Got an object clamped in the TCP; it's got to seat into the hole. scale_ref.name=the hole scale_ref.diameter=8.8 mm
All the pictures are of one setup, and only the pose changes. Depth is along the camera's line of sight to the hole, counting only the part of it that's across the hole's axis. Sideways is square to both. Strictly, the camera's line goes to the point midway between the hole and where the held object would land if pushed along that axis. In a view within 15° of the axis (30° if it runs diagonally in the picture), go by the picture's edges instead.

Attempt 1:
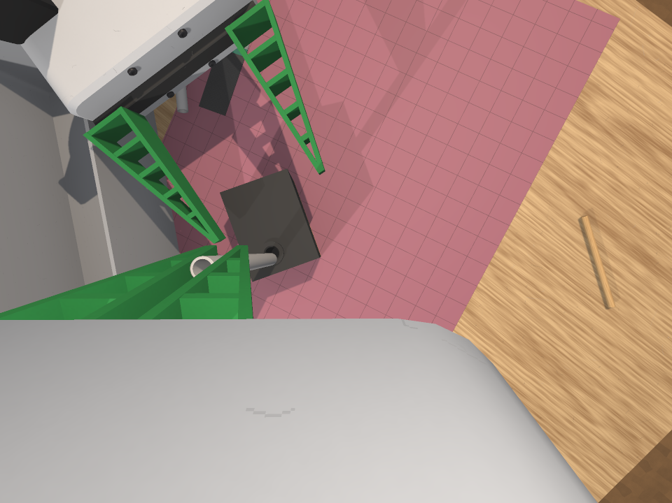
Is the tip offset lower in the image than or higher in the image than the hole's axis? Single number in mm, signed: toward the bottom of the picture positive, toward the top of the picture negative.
4

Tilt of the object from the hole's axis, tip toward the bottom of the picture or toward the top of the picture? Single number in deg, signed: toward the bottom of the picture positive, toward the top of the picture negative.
0

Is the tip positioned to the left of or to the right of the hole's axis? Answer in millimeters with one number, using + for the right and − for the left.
0
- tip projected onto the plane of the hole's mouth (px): (271, 259)
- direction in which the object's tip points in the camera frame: [0.00, 0.00, 1.00]

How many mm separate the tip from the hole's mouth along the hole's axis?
Unclear when looking along the axis: probably 0 to 9 mm. A look from the side would help.

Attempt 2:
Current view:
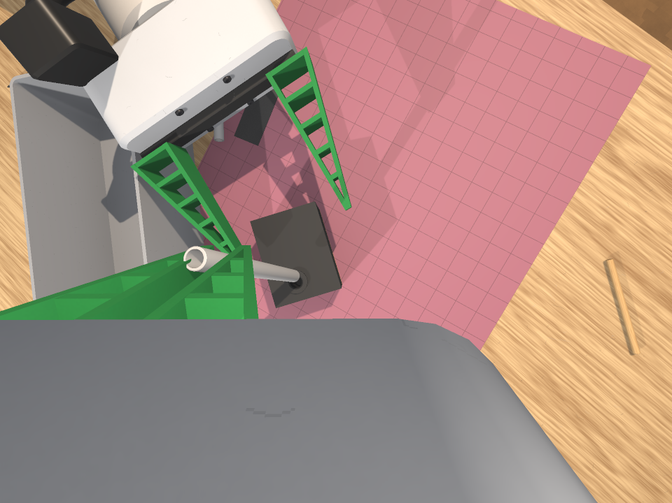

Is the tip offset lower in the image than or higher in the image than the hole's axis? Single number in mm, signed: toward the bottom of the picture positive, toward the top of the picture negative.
-5

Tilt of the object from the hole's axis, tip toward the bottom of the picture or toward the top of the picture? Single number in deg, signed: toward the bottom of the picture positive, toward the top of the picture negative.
5

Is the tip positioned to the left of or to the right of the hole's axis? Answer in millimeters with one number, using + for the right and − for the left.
0
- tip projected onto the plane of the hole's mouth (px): (296, 275)
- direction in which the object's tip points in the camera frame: [0.15, 0.12, 0.98]

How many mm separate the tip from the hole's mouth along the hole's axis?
Unclear when looking along the axis: probably 0 to 20 mm. A look from the side would help.

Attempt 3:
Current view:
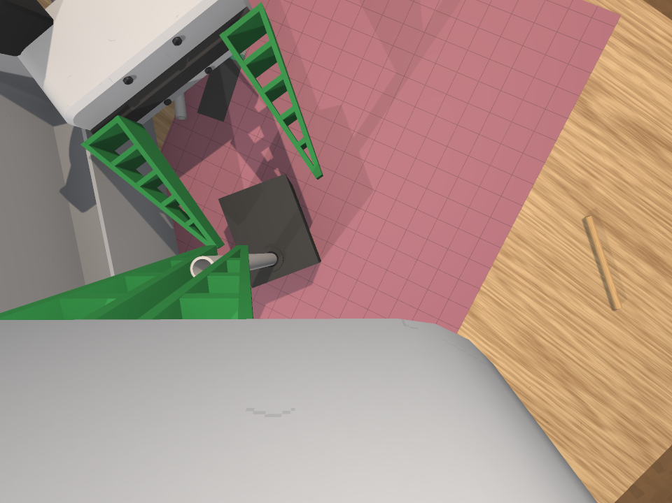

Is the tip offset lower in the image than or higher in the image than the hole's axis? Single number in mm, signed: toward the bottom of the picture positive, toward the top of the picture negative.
0

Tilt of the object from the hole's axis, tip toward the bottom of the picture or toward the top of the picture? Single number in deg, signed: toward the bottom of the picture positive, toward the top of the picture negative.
0

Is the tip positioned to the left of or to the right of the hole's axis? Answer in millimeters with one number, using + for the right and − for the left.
0
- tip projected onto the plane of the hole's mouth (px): (270, 259)
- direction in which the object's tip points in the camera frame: [0.00, 0.00, 1.00]

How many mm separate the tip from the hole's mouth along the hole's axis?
Unclear when looking along the axis: probably 0 to 7 mm. A look from the side would help.

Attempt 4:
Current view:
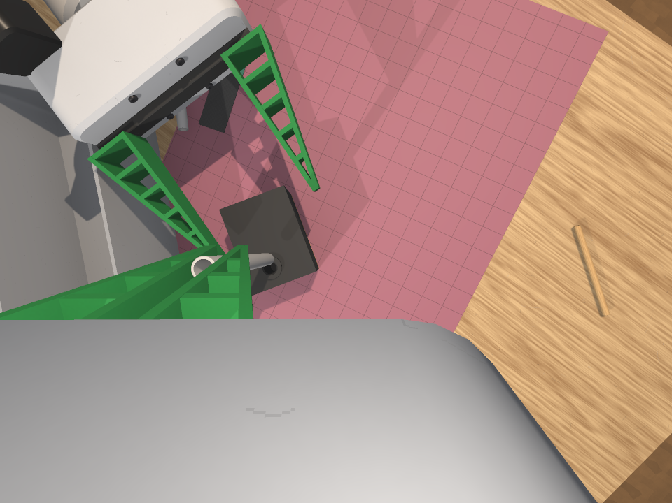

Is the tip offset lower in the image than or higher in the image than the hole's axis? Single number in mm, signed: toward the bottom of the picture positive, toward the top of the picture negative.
-6

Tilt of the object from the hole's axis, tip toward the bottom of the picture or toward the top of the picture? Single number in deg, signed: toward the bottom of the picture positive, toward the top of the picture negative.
0

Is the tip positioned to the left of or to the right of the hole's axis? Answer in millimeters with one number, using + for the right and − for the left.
0
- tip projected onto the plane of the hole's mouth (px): (270, 258)
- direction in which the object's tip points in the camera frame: [-0.02, 0.00, 1.00]

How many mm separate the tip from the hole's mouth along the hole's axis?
Unclear when looking along the axis: probably 0 to 16 mm. A look from the side would help.

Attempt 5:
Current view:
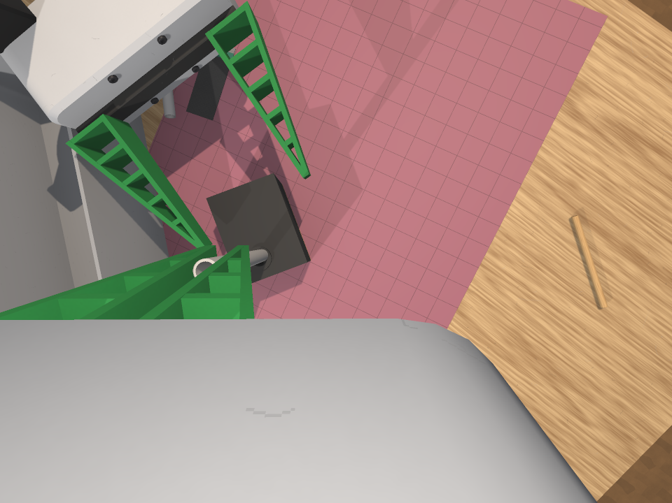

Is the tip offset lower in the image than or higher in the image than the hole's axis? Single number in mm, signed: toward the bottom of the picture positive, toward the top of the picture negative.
-2

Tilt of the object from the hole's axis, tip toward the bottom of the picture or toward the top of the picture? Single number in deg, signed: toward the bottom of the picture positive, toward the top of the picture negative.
-1

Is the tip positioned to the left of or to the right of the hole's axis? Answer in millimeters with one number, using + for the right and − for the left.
2
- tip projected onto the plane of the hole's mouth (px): (262, 255)
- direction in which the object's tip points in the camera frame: [-0.06, -0.03, 1.00]

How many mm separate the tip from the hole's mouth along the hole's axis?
Unclear when looking along the axis: probably 0 to 8 mm. A look from the side would help.

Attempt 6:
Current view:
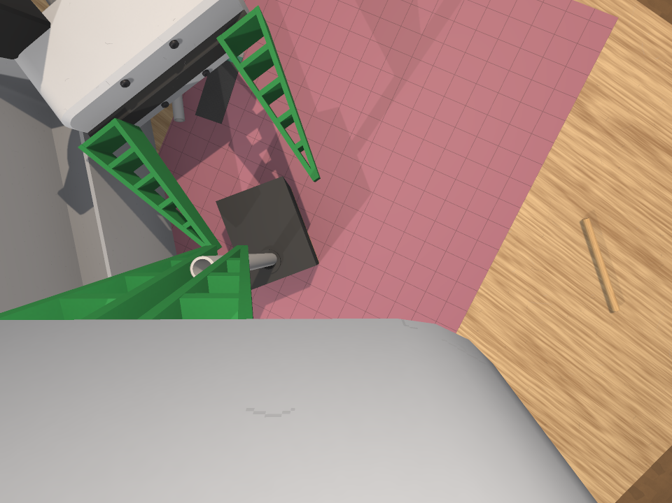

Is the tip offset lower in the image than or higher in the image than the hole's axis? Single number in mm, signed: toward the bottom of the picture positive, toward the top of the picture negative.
-2

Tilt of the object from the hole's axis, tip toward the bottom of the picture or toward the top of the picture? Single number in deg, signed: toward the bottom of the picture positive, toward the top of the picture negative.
0

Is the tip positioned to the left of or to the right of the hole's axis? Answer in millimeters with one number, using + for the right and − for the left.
2
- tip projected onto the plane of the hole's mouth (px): (270, 259)
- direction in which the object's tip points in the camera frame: [0.00, 0.00, 1.00]

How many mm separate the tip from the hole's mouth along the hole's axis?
Unclear when looking along the axis: probably 0 to 7 mm. A look from the side would help.

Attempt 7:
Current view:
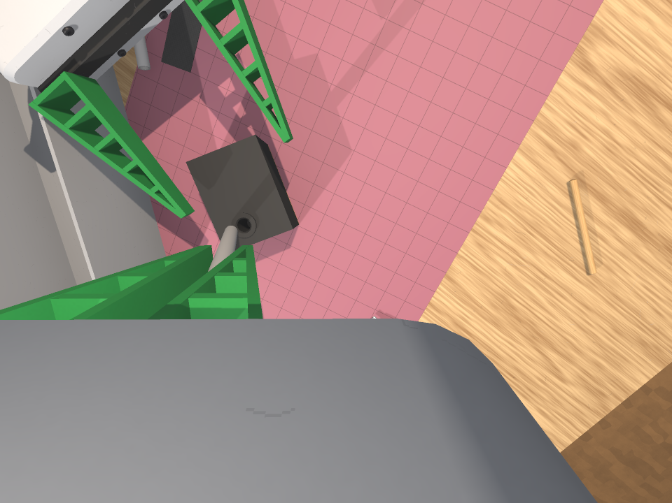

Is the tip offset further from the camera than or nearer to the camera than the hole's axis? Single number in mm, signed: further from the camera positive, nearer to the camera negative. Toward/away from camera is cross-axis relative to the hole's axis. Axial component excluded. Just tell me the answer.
9

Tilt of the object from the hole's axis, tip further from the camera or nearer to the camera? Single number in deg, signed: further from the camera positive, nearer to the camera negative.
13

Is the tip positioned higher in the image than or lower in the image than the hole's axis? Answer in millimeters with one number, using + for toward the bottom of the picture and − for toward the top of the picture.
1
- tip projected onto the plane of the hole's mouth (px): (231, 231)
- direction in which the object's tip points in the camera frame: [-0.25, -0.21, 0.94]
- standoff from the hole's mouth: 1 mm

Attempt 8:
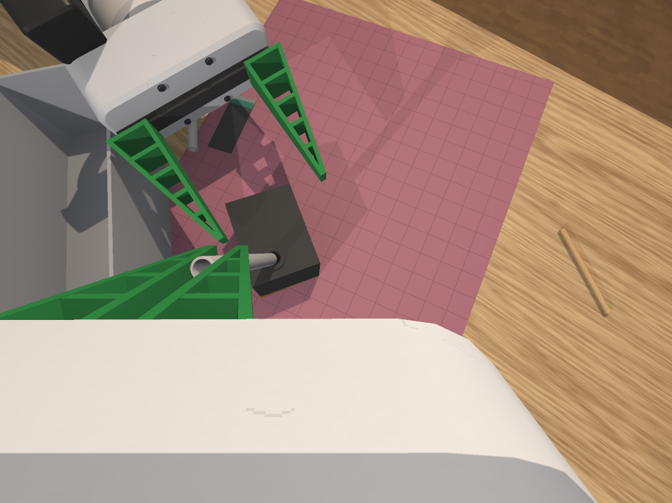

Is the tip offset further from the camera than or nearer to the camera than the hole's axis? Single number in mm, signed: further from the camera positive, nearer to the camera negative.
-1

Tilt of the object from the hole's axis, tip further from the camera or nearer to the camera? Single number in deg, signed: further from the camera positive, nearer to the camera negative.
14

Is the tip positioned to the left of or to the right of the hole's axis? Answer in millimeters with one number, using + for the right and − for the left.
-2
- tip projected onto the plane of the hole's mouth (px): (271, 260)
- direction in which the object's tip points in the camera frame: [0.00, 0.00, 1.00]
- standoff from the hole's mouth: 3 mm
